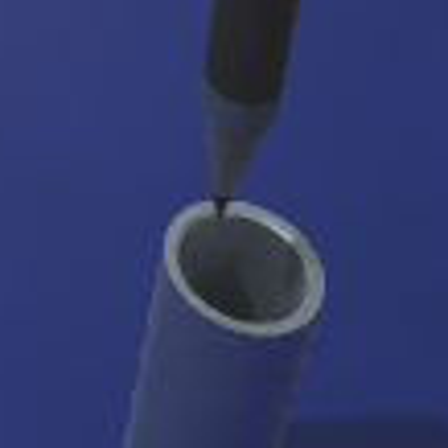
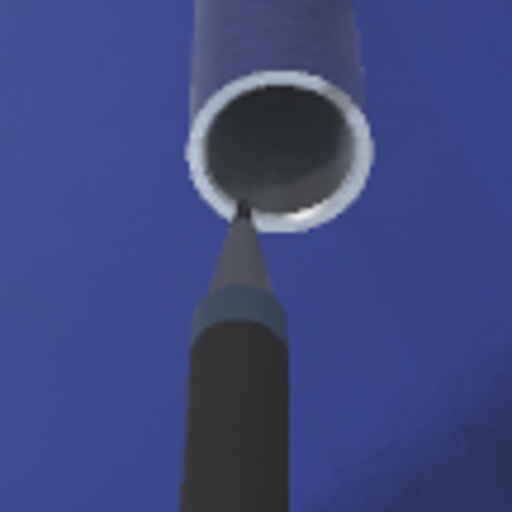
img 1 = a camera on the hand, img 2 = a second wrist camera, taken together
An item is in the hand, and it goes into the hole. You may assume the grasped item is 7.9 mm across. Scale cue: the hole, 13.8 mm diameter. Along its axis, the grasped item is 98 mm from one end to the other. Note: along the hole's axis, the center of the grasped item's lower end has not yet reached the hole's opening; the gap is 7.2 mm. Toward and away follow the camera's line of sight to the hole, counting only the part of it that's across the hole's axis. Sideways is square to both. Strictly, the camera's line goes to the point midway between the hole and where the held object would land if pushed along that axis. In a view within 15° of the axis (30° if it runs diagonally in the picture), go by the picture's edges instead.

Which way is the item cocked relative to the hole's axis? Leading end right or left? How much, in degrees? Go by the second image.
right, 1.2°
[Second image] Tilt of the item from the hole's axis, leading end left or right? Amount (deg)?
right, 1.2°
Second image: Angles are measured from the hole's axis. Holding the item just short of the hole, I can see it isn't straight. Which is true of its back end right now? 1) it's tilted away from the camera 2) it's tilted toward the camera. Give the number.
1
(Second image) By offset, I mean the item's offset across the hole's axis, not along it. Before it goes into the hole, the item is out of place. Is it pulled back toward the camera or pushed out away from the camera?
Pushed out
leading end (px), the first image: [219, 214]
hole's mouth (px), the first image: [243, 265]
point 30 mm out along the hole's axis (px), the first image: [287, 79]
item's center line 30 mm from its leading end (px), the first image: [250, 29]
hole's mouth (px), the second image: [279, 153]
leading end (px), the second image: [243, 201]
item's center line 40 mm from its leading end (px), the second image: [234, 500]
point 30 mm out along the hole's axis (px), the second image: [287, 332]
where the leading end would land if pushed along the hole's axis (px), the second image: [243, 163]
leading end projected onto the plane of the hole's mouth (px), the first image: [209, 256]
